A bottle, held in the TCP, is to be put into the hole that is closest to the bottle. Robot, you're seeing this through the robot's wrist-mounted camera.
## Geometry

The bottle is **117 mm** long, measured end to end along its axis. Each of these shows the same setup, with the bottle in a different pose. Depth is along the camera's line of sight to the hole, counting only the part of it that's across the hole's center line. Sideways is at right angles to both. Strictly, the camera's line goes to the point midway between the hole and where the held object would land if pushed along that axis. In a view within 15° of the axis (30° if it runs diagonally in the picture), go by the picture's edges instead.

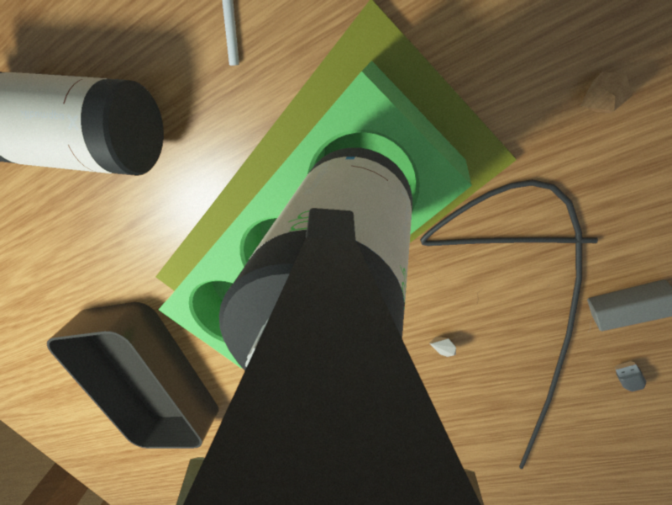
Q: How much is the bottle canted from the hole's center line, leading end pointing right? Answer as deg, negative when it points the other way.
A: 0
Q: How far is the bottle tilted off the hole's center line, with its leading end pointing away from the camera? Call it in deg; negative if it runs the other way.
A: 0
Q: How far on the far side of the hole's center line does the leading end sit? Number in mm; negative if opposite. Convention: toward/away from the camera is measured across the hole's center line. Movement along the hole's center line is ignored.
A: 0.0
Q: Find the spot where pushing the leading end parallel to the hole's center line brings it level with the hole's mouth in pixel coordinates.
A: (361, 187)
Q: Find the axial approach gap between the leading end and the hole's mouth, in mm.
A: 18.0

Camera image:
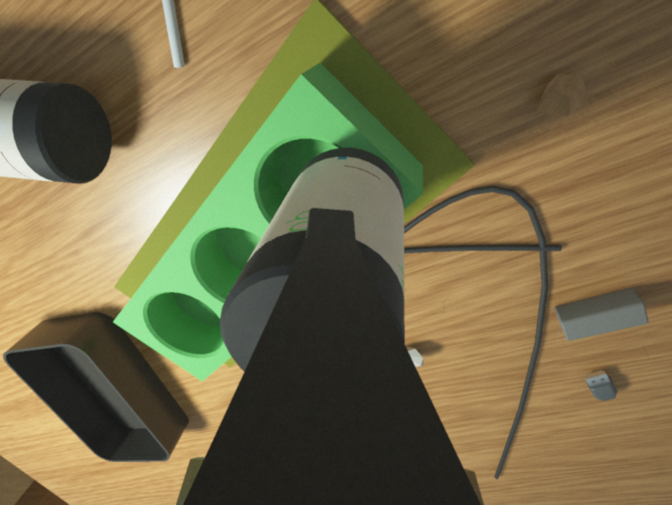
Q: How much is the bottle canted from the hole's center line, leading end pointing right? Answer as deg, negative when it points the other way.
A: -2
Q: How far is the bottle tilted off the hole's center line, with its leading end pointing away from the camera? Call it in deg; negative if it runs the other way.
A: 1
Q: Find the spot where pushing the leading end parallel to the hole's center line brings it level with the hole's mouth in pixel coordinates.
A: (348, 199)
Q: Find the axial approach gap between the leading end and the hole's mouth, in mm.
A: 1.2

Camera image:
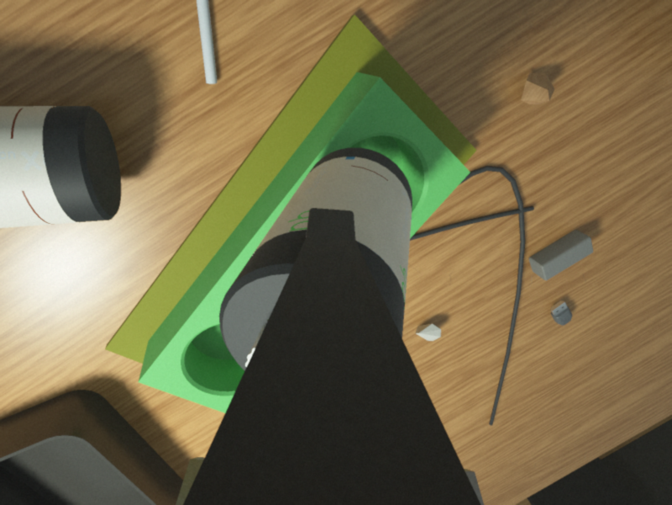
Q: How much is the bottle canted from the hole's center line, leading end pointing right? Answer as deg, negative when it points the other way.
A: 25
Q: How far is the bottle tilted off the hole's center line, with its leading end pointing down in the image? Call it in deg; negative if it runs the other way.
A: -4
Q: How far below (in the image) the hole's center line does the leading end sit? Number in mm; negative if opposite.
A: -2.1
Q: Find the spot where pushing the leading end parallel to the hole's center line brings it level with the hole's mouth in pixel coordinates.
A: (346, 187)
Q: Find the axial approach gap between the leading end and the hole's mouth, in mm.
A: 21.1

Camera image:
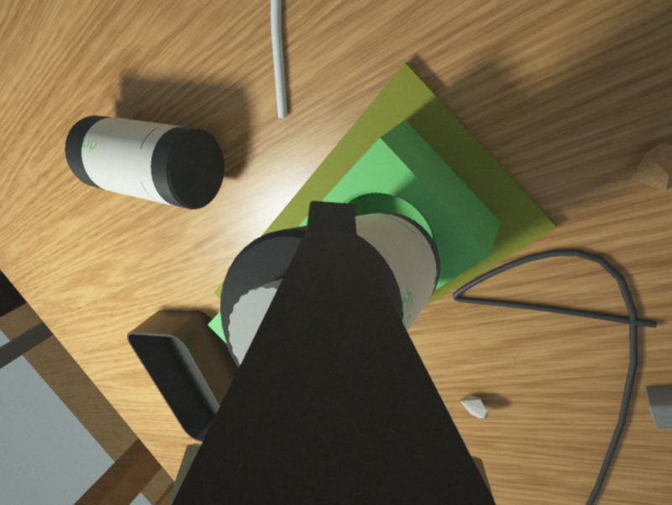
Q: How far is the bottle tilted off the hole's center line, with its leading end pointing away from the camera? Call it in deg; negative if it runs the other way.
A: 19
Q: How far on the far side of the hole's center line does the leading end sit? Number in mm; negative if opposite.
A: 0.7
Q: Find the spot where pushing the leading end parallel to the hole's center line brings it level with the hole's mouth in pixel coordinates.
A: (394, 254)
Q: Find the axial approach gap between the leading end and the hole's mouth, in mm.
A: 11.9

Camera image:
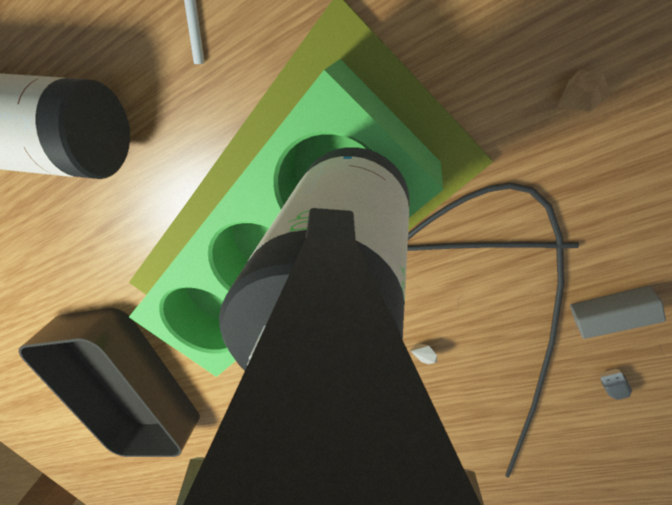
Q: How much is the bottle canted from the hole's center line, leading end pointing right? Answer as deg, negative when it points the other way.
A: -1
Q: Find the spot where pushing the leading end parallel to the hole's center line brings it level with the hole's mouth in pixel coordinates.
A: (355, 196)
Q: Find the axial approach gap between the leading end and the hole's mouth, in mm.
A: 4.8

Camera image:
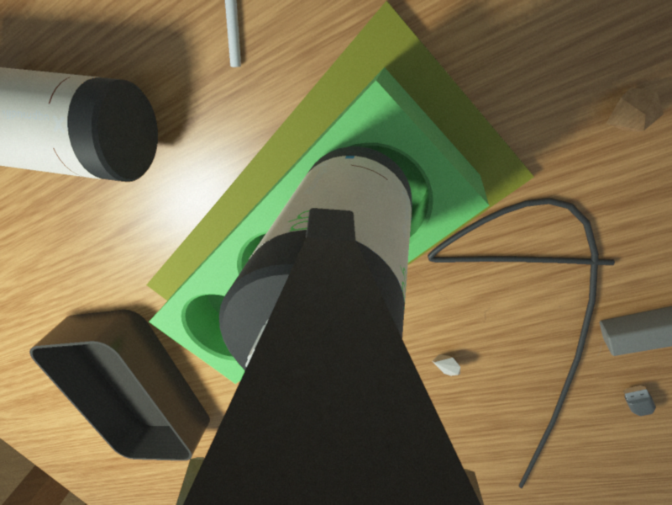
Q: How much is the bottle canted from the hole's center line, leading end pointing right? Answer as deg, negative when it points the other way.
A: 0
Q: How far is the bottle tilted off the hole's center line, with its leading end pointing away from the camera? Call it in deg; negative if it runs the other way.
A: 0
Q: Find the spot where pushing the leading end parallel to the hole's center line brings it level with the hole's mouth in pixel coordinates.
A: (356, 198)
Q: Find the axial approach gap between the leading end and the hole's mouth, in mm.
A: 0.6

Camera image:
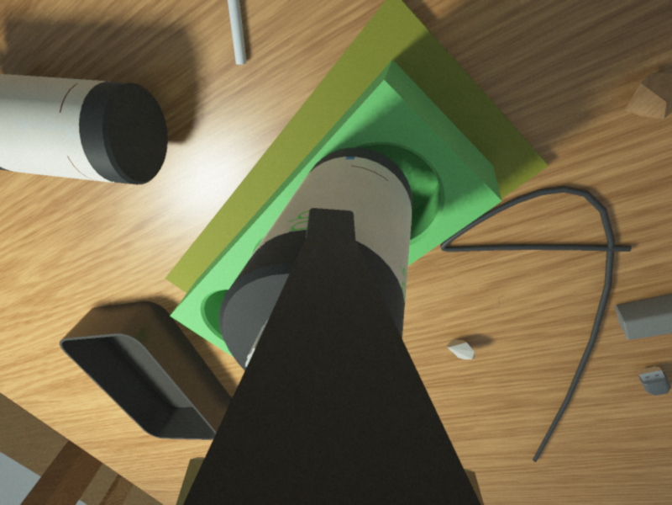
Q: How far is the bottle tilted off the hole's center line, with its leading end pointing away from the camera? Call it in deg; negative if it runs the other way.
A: 5
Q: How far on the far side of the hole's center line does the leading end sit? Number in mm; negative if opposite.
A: 2.3
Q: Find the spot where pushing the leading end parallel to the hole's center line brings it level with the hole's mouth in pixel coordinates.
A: (357, 198)
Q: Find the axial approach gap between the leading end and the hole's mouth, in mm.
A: 2.3

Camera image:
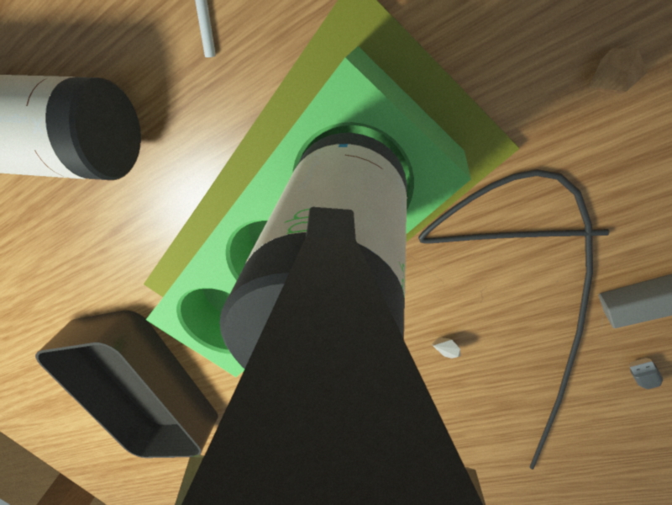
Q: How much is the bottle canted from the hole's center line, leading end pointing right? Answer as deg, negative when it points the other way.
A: -3
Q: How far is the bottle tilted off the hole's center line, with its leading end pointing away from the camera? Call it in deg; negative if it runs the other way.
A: -3
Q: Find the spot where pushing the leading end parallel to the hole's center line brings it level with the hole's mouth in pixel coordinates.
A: (350, 184)
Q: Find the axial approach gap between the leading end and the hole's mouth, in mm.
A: 2.0
